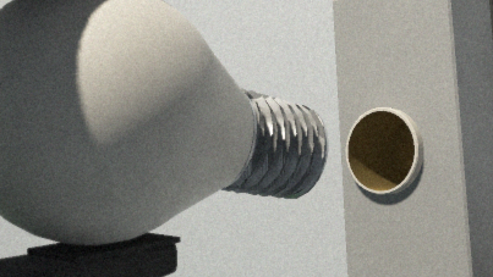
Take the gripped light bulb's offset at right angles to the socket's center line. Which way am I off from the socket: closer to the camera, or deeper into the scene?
Closer to the camera.
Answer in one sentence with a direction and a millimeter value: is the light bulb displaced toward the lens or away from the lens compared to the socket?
It is displaced 10 mm toward the lens.
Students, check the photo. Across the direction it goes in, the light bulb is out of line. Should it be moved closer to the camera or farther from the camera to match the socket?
Farther
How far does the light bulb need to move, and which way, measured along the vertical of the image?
2 mm toward the top
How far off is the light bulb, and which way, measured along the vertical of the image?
2 mm toward the bottom
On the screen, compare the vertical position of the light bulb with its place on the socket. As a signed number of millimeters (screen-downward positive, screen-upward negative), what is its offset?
+2 mm
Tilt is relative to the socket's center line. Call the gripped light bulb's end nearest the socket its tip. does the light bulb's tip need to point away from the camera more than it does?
yes
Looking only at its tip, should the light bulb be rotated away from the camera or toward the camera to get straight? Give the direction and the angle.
Away from the camera, 7°
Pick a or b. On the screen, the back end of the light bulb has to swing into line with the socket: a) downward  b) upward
a
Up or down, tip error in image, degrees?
Down 6°
